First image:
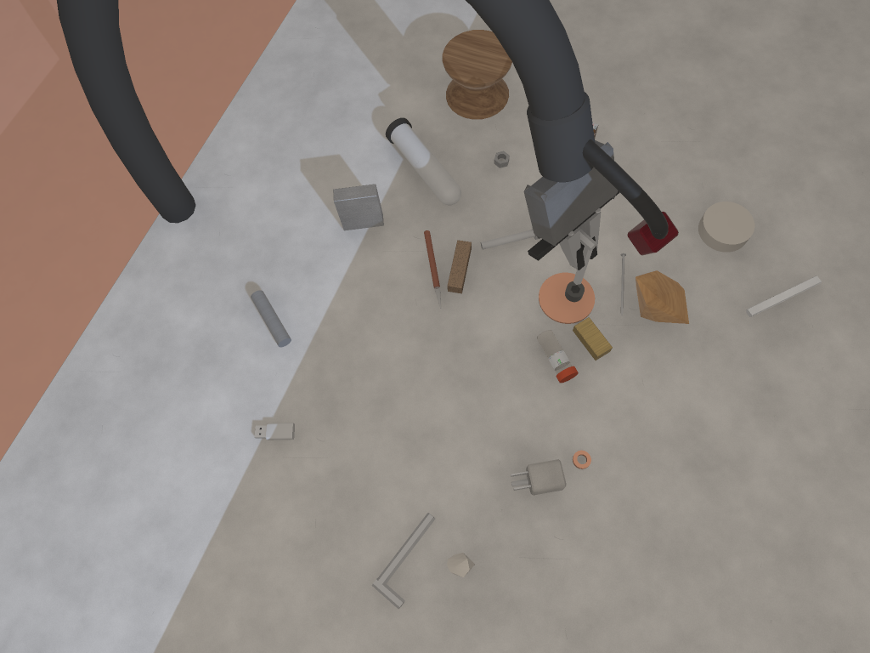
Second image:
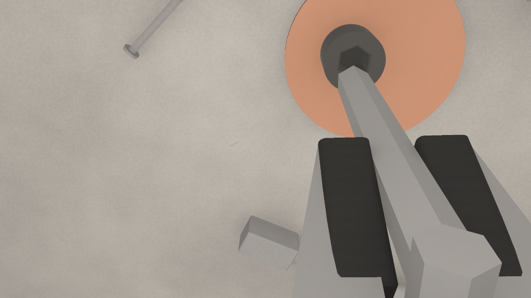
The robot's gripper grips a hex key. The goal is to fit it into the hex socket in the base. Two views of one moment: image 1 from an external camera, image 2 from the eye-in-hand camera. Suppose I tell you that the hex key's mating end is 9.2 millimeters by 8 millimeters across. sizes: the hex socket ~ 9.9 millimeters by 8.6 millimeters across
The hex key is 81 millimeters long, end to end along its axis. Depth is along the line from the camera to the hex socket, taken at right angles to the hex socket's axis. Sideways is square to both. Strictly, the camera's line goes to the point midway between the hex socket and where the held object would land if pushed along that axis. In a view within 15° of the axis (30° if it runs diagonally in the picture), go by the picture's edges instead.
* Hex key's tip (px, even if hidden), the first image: [577, 281]
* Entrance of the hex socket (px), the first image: [575, 289]
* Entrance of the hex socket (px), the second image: [354, 62]
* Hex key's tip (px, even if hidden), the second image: [352, 81]
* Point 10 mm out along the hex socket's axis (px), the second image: [359, 72]
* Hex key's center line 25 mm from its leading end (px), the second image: [368, 114]
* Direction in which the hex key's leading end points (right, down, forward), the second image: [0.04, -0.44, 0.90]
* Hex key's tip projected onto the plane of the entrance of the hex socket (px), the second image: [346, 68]
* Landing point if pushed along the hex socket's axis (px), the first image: [575, 286]
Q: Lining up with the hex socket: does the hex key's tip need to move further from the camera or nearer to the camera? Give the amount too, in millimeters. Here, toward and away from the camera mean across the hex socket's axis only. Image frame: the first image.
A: 2.9 mm nearer
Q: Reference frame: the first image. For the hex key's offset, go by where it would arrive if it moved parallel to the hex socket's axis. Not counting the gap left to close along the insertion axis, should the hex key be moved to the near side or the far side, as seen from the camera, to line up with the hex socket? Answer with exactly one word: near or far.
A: near
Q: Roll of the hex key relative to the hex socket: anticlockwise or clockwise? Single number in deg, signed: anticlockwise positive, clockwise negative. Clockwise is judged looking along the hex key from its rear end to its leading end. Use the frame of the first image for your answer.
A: 8
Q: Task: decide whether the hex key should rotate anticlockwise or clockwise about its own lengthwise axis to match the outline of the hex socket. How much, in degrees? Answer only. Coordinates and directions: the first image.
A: 8 degrees clockwise
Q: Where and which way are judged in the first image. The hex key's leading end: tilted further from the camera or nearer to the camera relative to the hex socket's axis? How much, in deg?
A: 0 degrees
